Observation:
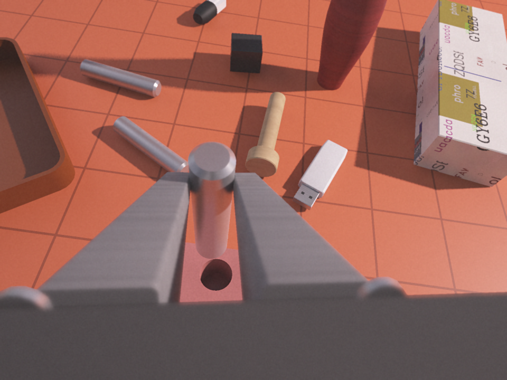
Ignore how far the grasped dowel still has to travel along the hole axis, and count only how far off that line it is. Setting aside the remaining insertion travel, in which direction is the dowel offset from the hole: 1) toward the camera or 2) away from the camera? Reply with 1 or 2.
2
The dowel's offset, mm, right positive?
-2.1 mm
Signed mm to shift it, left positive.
-2.1 mm
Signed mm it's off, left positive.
2.1 mm
